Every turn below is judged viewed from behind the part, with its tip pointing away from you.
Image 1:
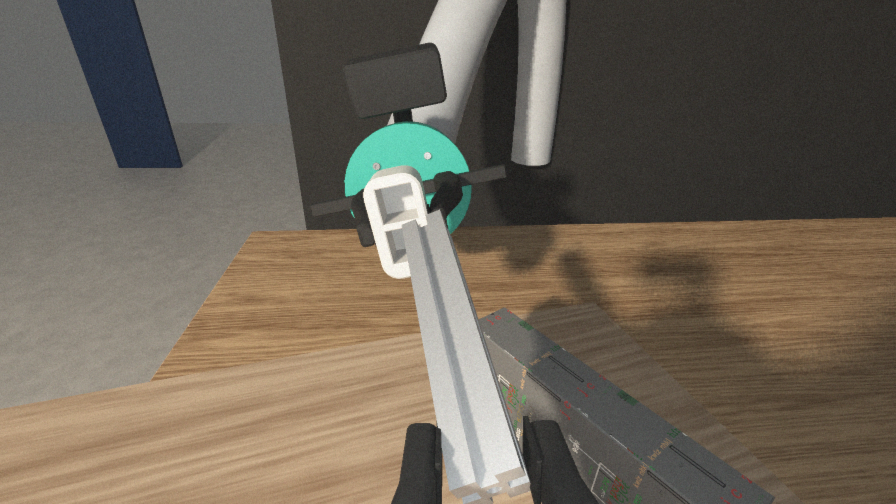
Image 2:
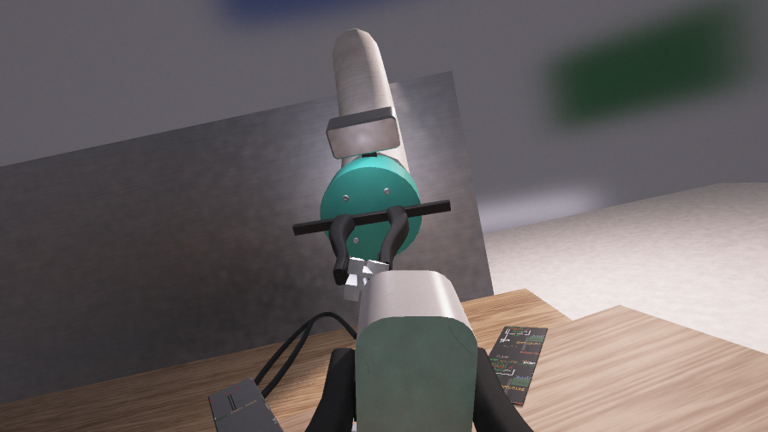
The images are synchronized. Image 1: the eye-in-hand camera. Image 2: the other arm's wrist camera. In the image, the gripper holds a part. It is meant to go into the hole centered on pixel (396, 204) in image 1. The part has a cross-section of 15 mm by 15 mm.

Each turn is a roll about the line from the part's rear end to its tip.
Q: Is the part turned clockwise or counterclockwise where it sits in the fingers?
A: counterclockwise
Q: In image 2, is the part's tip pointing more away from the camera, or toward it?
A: toward
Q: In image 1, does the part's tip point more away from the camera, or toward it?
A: away
